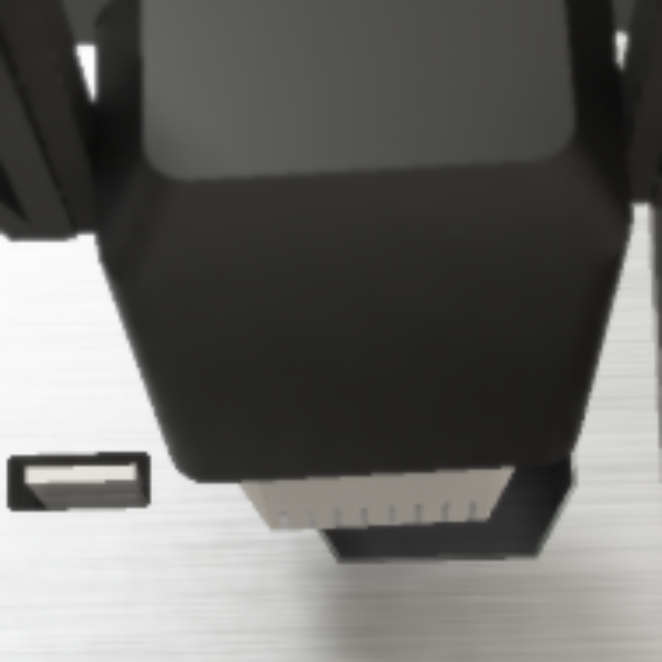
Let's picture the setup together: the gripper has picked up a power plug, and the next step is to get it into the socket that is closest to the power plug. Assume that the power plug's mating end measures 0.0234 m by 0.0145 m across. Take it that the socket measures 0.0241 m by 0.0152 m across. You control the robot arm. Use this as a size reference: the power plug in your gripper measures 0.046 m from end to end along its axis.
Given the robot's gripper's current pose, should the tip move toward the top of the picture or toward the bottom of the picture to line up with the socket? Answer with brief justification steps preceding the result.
Tip at [374, 438], socket at [434, 470]
Gap along the axis ≈ 16.8 mm
Pushed straight in, it lands at [373, 492]
Its miss has a component of 21.5 px toward the bottom of the picture
Scale that way ≈ 11.17 px/mm
Offset = 21.5 / 11.17 = 1.9 mm
=> Up
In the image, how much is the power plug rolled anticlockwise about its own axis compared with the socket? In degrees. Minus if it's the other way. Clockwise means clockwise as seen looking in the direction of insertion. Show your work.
Across its tip, its midline runs from [222, 446] to [525, 429]
Matched to the socket, that would run from [222, 443] to [526, 432]
So it's rolled about 1° anticlockwise
=> 1
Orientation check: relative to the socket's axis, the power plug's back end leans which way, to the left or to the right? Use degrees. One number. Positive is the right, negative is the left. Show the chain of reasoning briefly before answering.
Tip at [374, 438]
30 mm back along its center line: [363, 223]
If it were straight, that would be at [376, 291]
The difference has a component of 12.7 px to the left
At about 17.17 px/mm, that's 12.7 / 17.17 = 0.7 mm
Its back end leans asin(0.7 / 30) = 1° that way, so its tip points to the right
=> -1
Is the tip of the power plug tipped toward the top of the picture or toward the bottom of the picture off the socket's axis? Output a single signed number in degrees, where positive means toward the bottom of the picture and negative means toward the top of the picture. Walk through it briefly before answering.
Tip at [374, 438]
30 mm back along its center line: [363, 223]
If it were straight, that would be at [376, 291]
The difference has a component of 70.1 px toward the top of the picture
At about 16.61 px/mm, that's 70.1 / 16.61 = 4.2 mm
Its back end leans asin(4.2 / 30) = 8° that way, so its tip points toward the bottom of the picture
=> 8
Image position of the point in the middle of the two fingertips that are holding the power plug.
[361, 187]
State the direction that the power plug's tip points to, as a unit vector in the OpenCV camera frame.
[0.02, 0.23, 0.97]
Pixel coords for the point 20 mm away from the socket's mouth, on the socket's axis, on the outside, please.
[446, 400]
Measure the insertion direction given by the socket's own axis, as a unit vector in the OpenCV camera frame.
[0.00, 0.09, 1.00]
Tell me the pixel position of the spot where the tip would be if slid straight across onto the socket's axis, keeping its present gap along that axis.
[444, 413]
